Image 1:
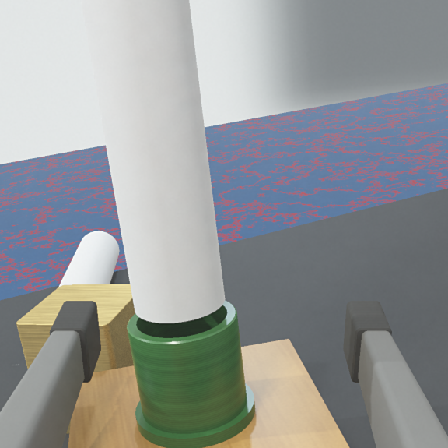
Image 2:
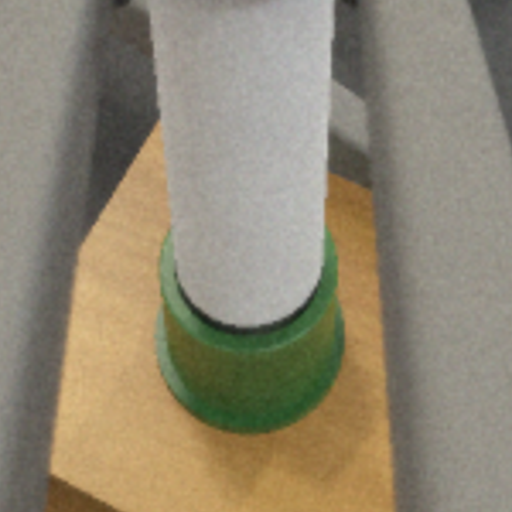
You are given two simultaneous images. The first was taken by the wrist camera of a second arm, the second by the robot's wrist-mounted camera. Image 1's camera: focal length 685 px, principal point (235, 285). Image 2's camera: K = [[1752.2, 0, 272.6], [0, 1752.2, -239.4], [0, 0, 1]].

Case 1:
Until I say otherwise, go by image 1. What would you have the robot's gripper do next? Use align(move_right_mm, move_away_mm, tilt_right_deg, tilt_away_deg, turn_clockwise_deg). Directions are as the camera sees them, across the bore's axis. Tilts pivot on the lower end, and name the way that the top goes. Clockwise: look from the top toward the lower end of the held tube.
align(-0.1, -0.2, 0, 0, 0)
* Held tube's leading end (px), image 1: (180, 303)
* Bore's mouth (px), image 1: (181, 317)
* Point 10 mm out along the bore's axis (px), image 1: (176, 282)
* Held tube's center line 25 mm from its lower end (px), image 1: (166, 211)
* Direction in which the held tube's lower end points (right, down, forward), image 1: [0.10, 0.92, 0.38]
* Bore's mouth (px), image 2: (248, 264)
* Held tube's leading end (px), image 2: (248, 254)
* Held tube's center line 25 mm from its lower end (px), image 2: (246, 181)
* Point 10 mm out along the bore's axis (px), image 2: (247, 237)
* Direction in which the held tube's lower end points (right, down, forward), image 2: [0.00, 0.65, 0.76]
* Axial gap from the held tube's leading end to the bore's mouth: 3.9 mm
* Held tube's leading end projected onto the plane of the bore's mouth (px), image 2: (249, 265)
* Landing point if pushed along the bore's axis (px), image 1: (182, 316)
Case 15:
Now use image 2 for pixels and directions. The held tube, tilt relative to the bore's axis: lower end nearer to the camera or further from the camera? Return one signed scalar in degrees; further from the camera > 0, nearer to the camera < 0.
0
